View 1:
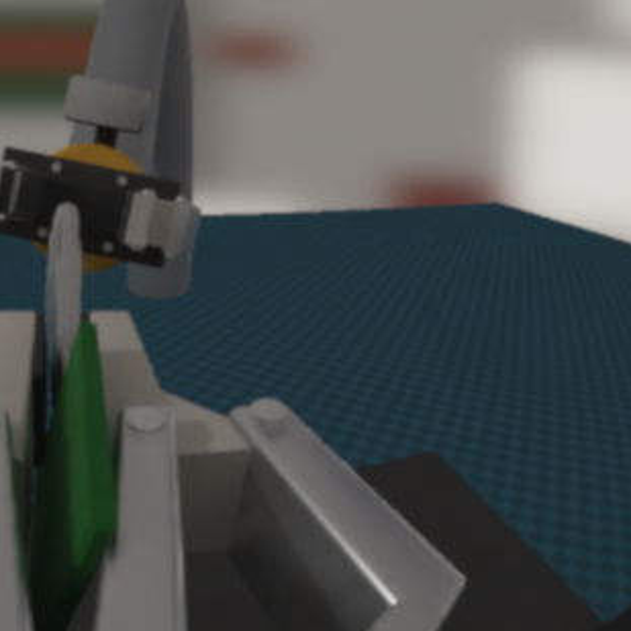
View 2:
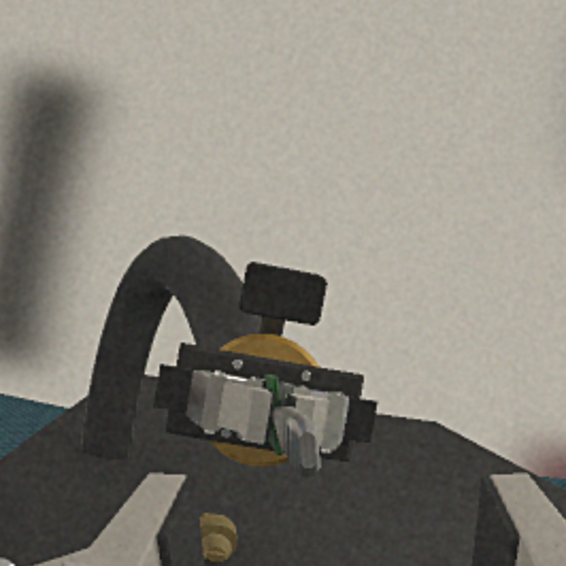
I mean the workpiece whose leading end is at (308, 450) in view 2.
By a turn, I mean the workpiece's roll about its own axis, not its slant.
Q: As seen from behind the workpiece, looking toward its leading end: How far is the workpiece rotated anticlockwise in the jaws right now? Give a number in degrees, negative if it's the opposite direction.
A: -13.6
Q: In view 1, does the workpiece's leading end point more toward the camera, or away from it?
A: Away
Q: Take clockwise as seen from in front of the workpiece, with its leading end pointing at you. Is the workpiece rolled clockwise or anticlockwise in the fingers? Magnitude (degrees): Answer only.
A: 13.6° anticlockwise
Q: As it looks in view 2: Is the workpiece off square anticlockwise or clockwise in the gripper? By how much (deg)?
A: 13.6° anticlockwise
